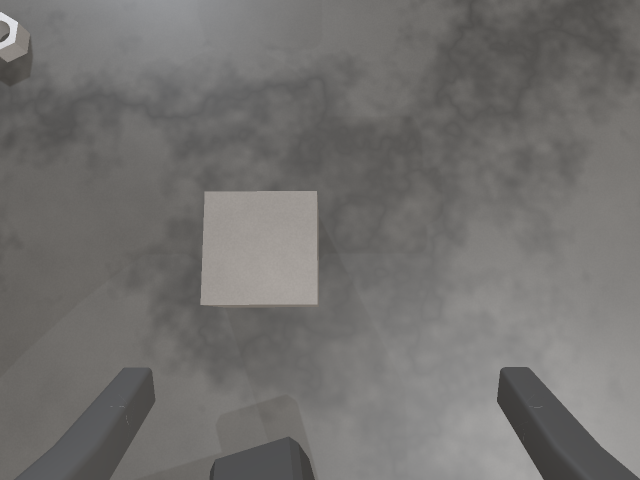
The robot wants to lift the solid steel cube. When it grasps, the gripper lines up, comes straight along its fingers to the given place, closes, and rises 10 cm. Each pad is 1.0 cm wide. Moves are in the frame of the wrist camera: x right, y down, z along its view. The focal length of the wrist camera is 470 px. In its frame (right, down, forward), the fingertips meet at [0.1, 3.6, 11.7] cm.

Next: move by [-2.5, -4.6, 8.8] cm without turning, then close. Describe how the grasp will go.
It's held firmly, and lifts cleanly.

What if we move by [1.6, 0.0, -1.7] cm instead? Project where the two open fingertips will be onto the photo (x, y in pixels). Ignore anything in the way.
[198, 410] and [601, 410]

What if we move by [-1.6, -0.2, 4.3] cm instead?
[152, 341] and [404, 340]
